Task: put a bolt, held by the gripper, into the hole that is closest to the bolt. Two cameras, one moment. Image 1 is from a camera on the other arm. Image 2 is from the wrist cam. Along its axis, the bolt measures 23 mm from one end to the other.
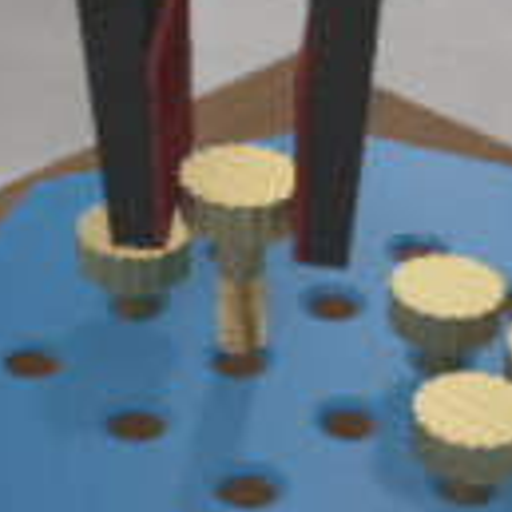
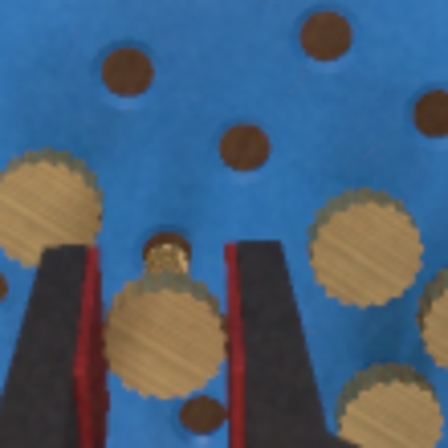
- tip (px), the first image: (239, 341)
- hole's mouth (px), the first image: (239, 358)
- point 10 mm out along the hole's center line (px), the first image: (239, 290)
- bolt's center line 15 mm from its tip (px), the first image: (240, 236)
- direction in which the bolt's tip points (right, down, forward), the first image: [-0.09, 0.74, 0.67]
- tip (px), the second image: (167, 264)
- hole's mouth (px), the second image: (167, 256)
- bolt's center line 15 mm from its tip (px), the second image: (165, 314)
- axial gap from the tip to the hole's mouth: 2 mm
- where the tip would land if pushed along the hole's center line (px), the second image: (167, 256)
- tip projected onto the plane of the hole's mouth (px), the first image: (239, 358)
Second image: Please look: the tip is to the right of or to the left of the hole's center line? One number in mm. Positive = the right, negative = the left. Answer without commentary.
0
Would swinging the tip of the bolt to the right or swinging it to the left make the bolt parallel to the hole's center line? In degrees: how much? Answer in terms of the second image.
0 deg
